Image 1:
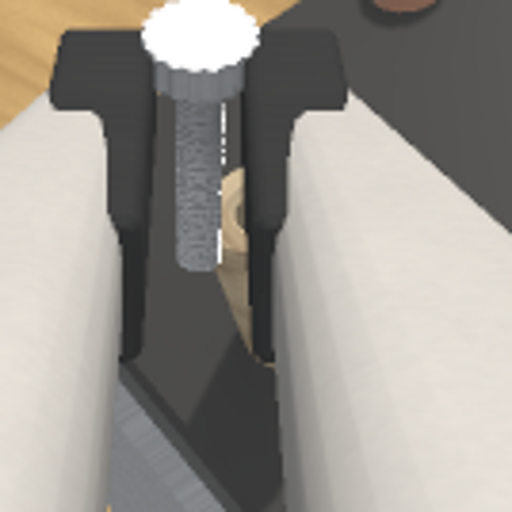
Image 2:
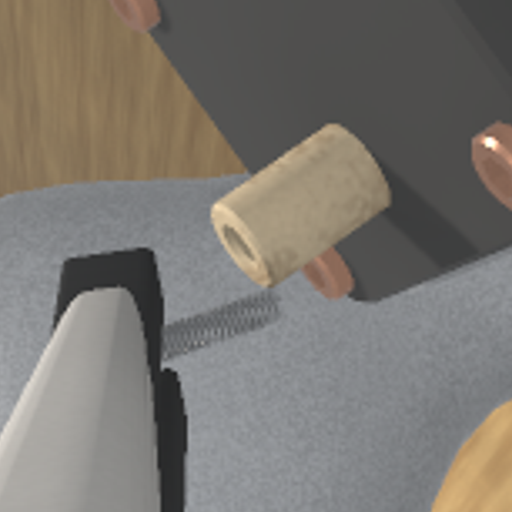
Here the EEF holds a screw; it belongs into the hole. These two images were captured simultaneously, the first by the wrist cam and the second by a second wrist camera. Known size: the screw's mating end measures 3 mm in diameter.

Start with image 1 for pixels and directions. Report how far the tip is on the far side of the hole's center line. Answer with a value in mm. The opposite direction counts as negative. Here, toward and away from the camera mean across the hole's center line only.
-3

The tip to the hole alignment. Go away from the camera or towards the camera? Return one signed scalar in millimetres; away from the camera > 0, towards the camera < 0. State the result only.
3

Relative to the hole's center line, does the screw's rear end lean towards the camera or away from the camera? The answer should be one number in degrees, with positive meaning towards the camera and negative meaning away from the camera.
-1

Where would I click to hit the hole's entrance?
[259, 206]

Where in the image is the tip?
[199, 257]

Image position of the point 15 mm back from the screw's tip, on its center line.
[200, 82]

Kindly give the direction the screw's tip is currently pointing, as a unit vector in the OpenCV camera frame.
[0.02, 0.77, 0.64]

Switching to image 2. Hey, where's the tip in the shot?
[277, 303]

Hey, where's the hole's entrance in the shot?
[239, 248]

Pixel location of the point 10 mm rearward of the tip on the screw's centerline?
[167, 342]

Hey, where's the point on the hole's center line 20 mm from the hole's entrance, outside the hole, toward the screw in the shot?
[46, 384]

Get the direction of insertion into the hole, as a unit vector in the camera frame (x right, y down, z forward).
[0.82, -0.56, 0.15]

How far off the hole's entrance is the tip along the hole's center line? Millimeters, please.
1 mm

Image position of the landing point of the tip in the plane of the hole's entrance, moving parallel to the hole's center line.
[282, 300]

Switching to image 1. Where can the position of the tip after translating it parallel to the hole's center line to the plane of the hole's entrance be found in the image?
[201, 262]
